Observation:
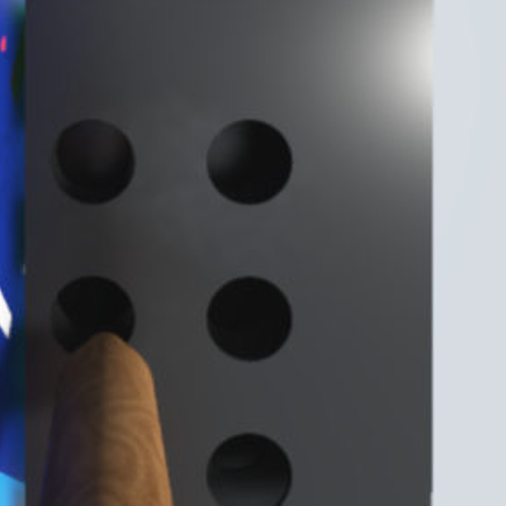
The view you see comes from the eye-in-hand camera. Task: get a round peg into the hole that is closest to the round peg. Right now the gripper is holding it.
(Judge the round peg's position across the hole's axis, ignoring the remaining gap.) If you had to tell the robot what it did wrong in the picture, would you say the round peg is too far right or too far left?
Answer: I'd say it's too far right.
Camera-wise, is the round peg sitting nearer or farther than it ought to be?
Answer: farther
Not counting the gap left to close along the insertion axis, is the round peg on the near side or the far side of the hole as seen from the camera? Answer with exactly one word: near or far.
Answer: far
